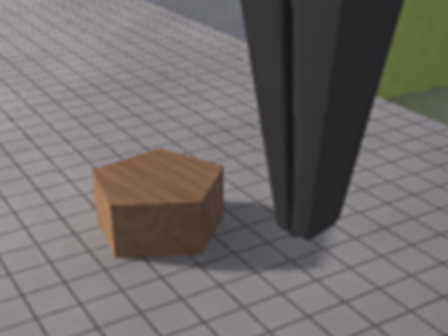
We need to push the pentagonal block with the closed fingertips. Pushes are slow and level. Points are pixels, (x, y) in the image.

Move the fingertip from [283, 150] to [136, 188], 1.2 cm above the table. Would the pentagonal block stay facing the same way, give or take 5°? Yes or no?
No
